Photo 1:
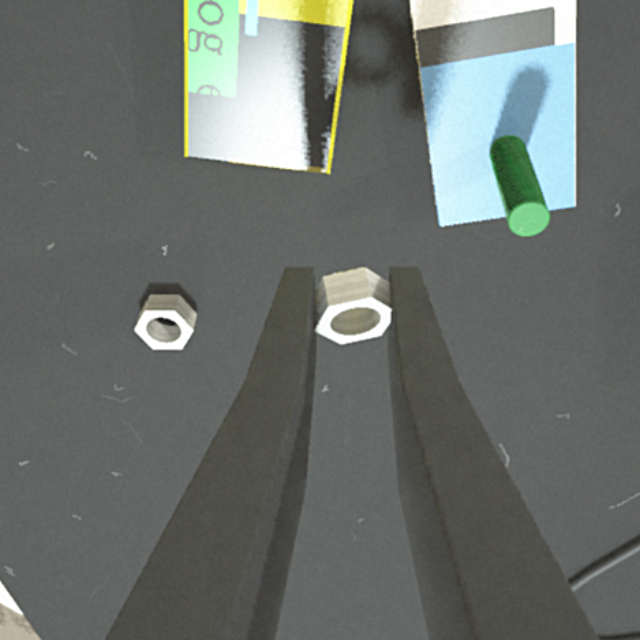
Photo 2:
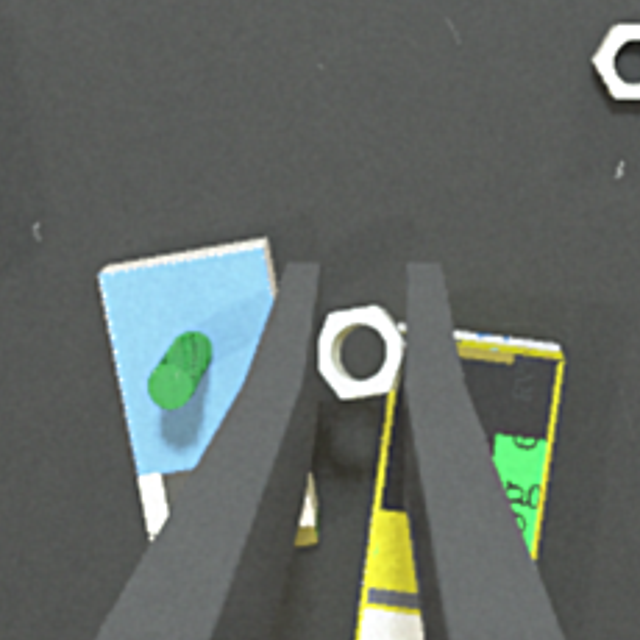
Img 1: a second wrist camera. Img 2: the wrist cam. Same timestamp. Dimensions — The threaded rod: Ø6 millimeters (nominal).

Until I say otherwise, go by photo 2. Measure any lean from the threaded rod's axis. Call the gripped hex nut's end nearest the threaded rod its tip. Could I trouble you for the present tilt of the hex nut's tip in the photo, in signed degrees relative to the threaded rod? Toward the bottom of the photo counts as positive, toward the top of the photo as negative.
+16°
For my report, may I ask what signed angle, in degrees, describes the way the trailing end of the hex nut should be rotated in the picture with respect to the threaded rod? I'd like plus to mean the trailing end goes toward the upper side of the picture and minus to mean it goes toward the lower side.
-16°
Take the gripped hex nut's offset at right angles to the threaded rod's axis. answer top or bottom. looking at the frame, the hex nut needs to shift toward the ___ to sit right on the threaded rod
bottom
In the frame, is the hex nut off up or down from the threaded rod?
up
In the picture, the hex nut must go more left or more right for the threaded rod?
More left
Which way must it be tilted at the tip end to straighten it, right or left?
left
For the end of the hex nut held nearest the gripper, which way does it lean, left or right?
left
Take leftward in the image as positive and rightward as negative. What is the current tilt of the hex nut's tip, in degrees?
-9°
